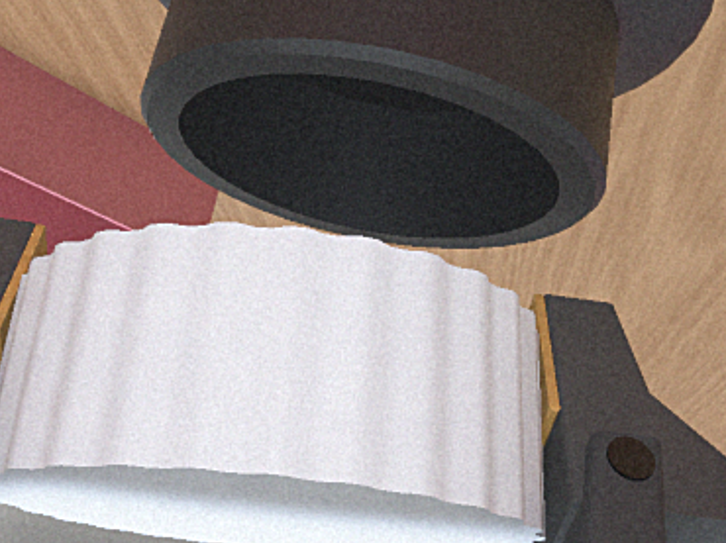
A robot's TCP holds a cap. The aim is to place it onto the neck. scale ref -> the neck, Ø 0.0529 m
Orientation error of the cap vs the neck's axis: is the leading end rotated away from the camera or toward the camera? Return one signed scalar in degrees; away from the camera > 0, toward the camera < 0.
4

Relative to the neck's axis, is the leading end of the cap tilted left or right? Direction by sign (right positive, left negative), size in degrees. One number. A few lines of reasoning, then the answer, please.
Leading end at (278, 322)
20 mm back along its center line: (259, 513)
If it were straight, that would be at (236, 511)
The difference has a component of 23.6 px right
At about 9.69 px/mm, that's 23.6 / 9.69 = 2.4 mm
Its tail end leans asin(2.4 / 20) = 7° that way, so its leading end points left
=> -7

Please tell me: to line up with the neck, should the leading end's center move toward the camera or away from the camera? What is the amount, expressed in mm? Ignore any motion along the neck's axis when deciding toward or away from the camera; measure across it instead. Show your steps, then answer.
Leading end at (278, 322), neck at (364, 168)
Gap along the axis ≈ 17.5 mm
Pushed straight on, it lands at (310, 180)
Its miss has a component of 23.5 px away from the camera
Scale that way ≈ 3.14 px/mm
Offset = 23.5 / 3.14 = 7.5 mm
=> toward, 7.5 mm
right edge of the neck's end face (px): (584, 215)
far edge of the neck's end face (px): (345, 235)
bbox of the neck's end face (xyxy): [147, 54, 594, 248]
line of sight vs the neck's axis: 68 degrees
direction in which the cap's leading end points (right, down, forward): [0.08, -0.86, 0.50]
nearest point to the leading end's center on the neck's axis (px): (333, 318)
